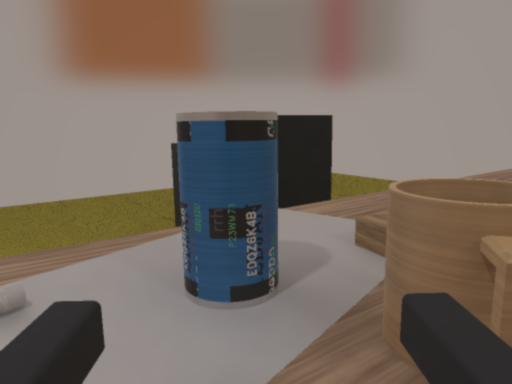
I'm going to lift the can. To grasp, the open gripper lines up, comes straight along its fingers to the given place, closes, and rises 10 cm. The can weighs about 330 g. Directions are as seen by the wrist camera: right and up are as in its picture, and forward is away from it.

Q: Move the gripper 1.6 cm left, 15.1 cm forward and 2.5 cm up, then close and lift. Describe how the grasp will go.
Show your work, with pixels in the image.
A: Open fingertips: (170, 209) and (290, 206)
Their height above the table: 6.0 cm
Way in: clear.
The fingers overlap it by 2.7 cm from their tips.
Width at the pads: 6.3 cm
Once gripped, the pads press on it about 15° from head-on.
Weight: about 330 g
Center of mass: (229, 203)
The pads can hold that.
Answer: It's held firmly, and lifts cleanly.

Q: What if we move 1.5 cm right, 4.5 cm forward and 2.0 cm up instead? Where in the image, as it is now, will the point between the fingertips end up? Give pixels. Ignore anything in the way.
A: (291, 231)

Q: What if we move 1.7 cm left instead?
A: (190, 323)

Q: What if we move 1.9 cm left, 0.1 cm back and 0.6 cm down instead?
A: (182, 344)
